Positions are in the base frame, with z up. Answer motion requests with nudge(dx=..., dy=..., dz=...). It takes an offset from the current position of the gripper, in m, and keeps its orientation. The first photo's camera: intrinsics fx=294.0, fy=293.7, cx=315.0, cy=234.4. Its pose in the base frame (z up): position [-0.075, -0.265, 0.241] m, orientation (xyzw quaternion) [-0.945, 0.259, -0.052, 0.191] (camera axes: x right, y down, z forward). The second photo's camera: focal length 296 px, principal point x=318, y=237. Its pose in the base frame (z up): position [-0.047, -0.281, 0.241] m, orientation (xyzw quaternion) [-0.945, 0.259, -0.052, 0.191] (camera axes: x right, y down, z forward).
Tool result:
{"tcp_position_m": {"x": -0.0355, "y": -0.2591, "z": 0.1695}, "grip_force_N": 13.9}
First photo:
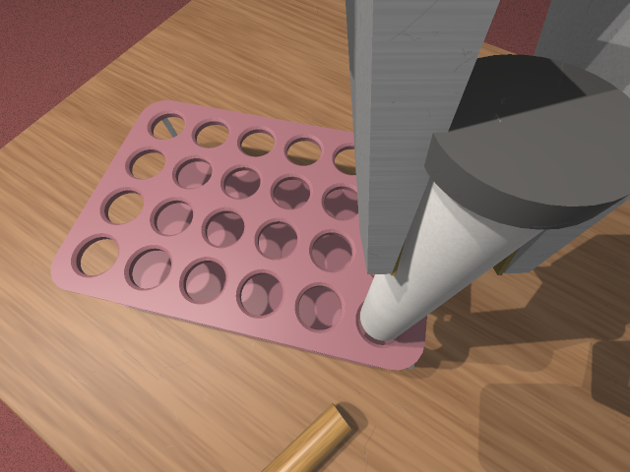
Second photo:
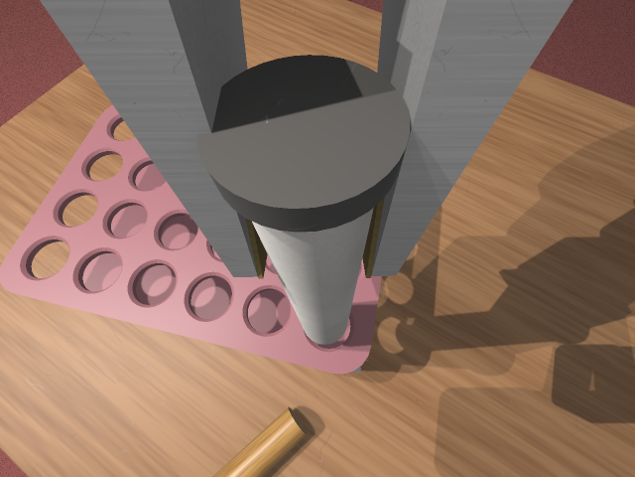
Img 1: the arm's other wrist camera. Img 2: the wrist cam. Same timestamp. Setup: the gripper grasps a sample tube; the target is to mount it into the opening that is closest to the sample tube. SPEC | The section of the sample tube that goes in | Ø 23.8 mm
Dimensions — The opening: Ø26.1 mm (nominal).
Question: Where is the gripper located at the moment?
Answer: {"x": -0.0355, "y": -0.2591, "z": 0.1695}
